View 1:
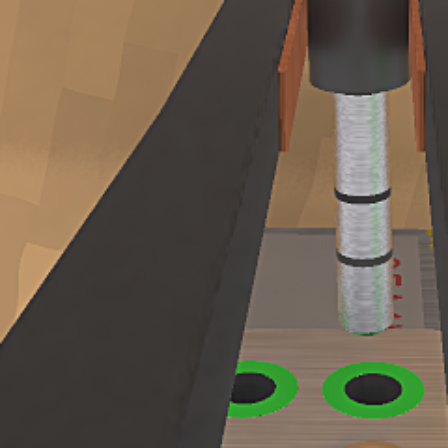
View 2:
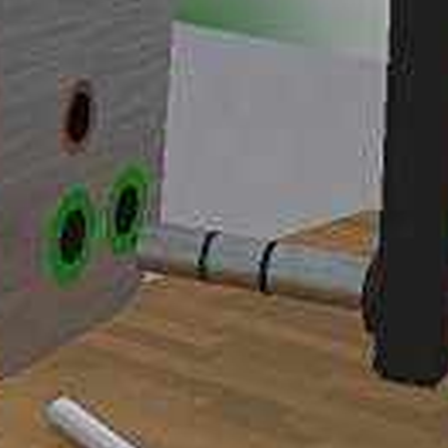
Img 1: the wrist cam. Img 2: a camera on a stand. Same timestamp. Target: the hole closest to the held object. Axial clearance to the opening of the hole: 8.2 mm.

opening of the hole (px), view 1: (373, 389)
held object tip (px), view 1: (366, 326)
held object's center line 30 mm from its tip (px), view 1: (360, 78)
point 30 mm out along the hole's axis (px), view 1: (377, 149)
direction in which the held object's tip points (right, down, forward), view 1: [0.02, 0.97, 0.23]
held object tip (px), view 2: (138, 244)
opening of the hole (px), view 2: (72, 236)
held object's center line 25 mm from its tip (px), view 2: (336, 279)
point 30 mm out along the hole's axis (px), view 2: (304, 279)
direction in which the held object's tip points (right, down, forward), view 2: [-0.95, -0.17, 0.27]
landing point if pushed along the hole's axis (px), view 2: (76, 232)
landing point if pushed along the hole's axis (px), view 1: (365, 390)
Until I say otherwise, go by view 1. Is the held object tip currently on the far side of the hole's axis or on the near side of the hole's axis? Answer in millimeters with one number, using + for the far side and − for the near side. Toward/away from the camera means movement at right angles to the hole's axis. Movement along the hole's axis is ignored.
-0.3
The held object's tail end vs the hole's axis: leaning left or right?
left
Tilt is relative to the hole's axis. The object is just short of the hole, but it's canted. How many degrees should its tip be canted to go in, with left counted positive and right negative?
+2°
